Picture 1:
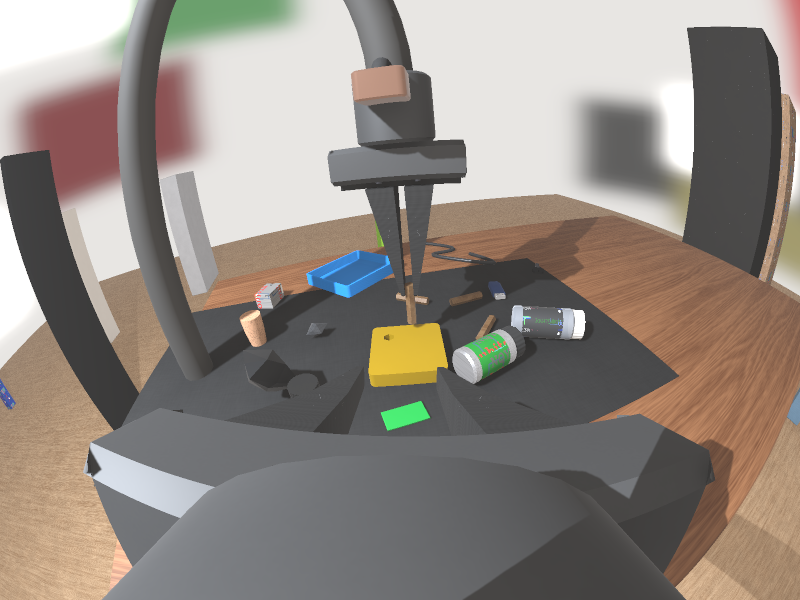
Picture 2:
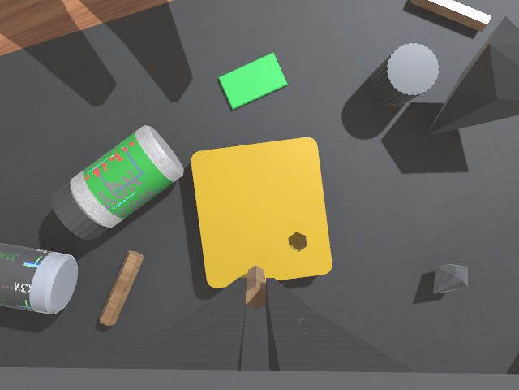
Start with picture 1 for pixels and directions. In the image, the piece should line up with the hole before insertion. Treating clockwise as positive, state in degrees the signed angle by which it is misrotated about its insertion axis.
+8°
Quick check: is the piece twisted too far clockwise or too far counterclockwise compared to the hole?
clockwise
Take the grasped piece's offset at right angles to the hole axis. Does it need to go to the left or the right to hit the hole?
left
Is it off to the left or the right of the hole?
right
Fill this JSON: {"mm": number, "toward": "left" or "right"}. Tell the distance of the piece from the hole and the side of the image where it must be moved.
{"mm": 26.6, "toward": "left"}
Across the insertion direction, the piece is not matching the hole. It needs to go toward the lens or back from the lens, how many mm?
Toward the lens, 13.0 mm.
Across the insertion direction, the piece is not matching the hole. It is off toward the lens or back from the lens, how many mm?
Back from the lens, 13.0 mm.
